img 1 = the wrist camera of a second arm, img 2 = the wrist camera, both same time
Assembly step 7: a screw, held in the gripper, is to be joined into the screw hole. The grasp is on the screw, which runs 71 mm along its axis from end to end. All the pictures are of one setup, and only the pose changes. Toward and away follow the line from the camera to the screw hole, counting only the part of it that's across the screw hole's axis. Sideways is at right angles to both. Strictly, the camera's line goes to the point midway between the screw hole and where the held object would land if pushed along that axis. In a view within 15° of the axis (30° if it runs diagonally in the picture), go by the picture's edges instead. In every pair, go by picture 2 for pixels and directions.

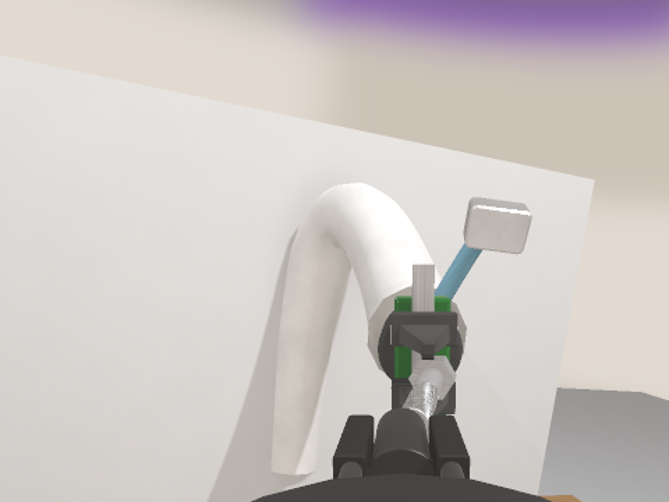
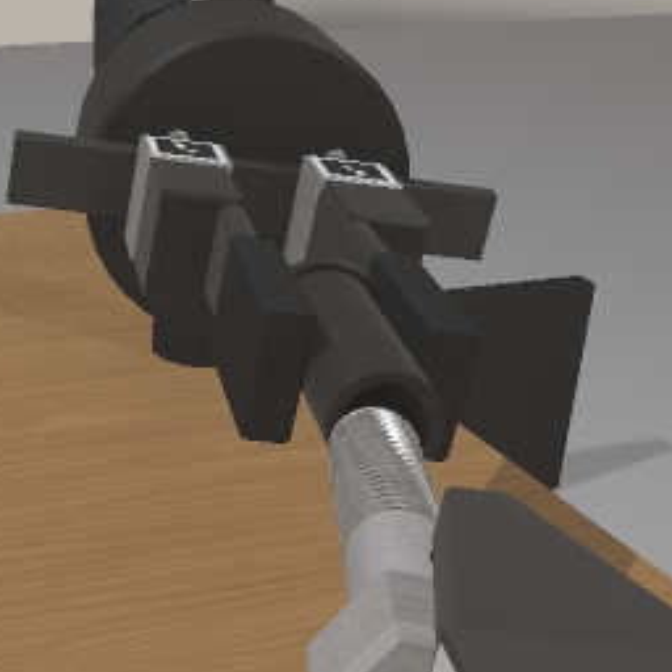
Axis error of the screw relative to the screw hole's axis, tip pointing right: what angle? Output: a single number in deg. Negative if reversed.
5.4

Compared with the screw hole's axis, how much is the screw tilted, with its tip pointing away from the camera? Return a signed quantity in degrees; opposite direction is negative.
9.1

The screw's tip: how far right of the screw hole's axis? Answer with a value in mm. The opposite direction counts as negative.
-3
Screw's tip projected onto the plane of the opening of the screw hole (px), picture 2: (358, 421)

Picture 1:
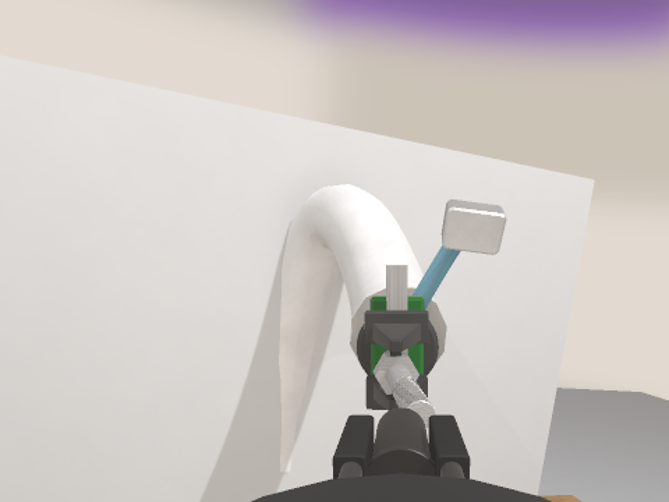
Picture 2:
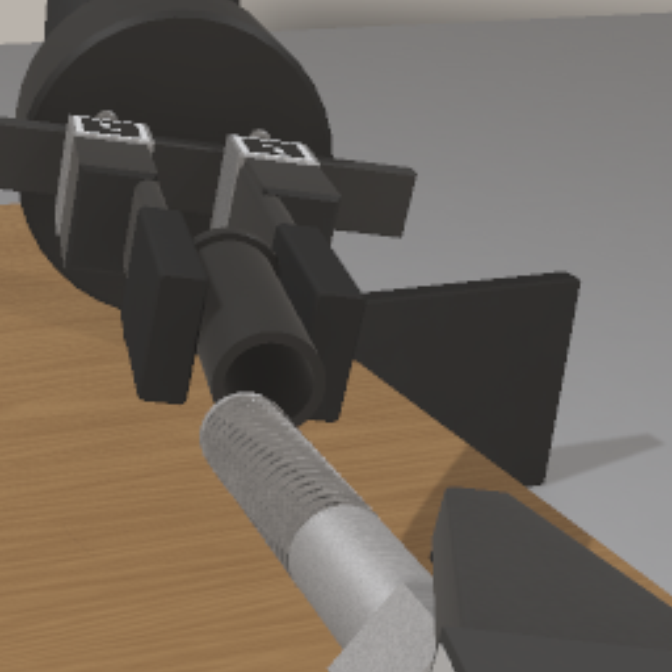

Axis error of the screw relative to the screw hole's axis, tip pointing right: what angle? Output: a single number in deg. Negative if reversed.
-9.3

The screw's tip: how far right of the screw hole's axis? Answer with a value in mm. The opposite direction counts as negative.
-6
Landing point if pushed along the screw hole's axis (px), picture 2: (221, 377)

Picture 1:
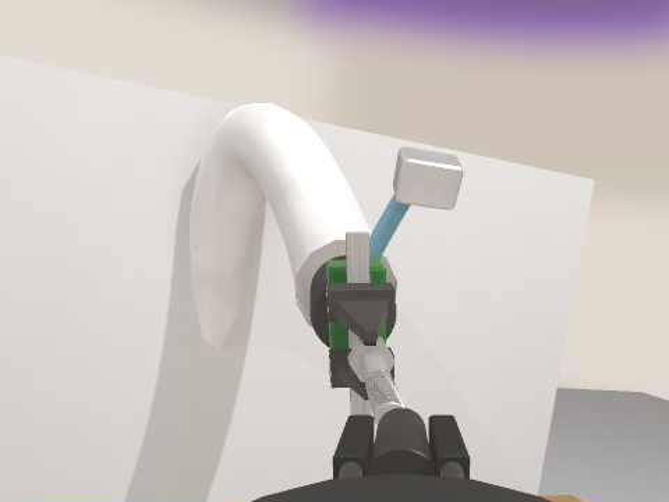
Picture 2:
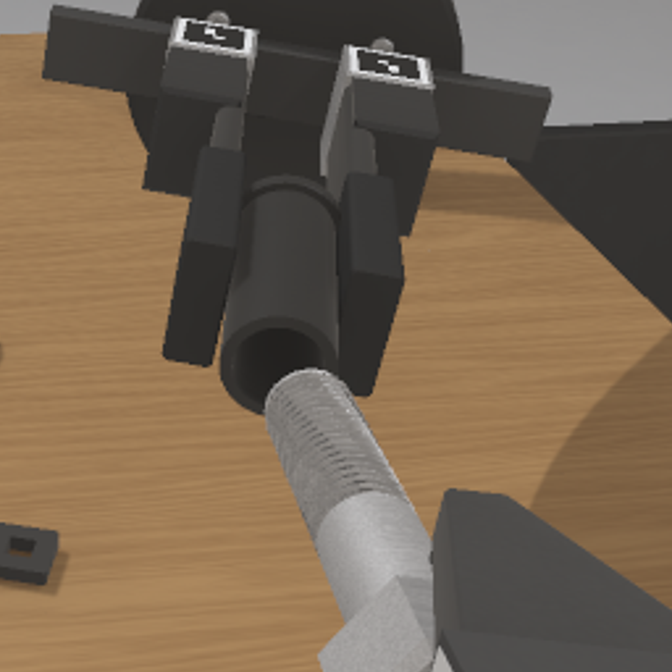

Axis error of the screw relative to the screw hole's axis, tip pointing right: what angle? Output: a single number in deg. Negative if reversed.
-11.0

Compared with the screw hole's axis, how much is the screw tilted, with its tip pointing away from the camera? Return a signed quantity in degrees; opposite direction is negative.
7.8

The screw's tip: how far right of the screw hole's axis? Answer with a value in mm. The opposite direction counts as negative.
4
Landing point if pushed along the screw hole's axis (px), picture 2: (307, 363)
